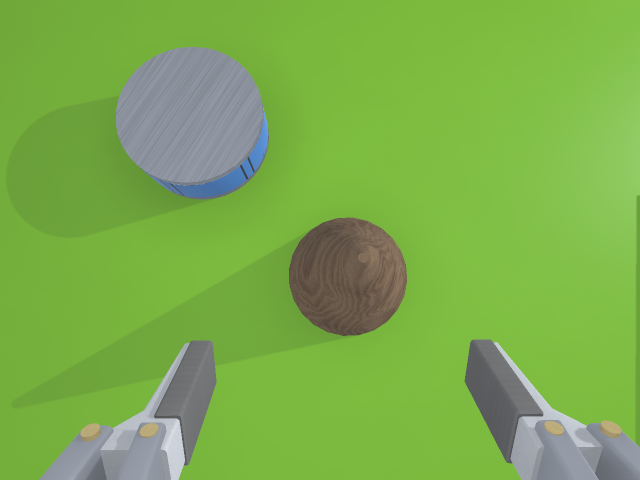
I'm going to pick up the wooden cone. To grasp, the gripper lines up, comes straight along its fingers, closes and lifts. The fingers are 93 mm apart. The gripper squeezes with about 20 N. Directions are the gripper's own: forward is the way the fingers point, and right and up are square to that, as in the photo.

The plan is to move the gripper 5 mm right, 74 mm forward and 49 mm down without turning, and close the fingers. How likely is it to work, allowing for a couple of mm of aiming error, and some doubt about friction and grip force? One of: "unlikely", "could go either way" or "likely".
unlikely

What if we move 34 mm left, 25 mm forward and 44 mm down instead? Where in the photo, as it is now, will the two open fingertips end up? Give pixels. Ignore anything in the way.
(160, 408) and (362, 407)
